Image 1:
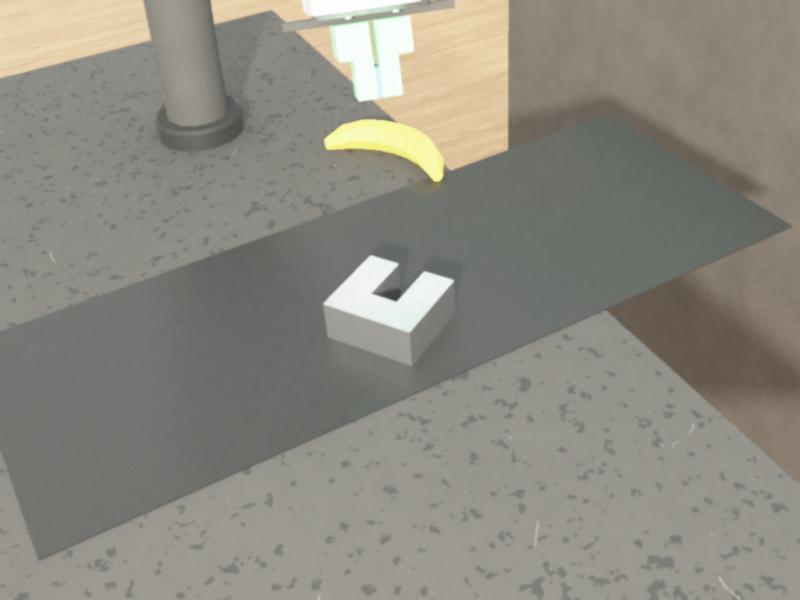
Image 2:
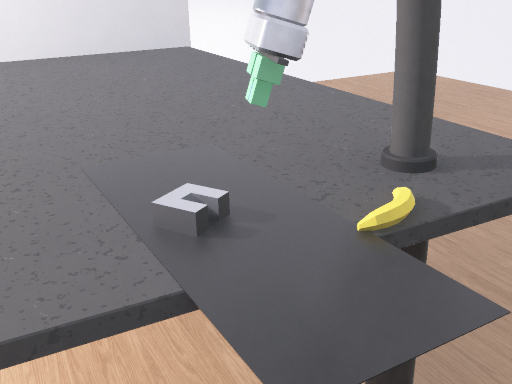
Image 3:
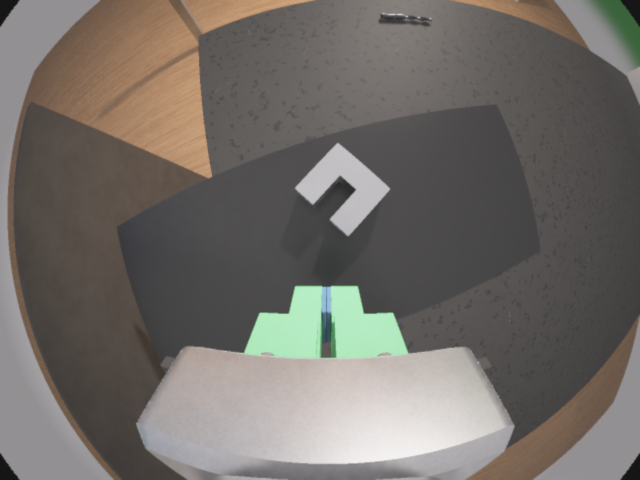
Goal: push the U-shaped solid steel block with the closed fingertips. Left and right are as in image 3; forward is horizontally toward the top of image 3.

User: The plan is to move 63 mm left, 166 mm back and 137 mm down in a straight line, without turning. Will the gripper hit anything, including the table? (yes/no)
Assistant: yes
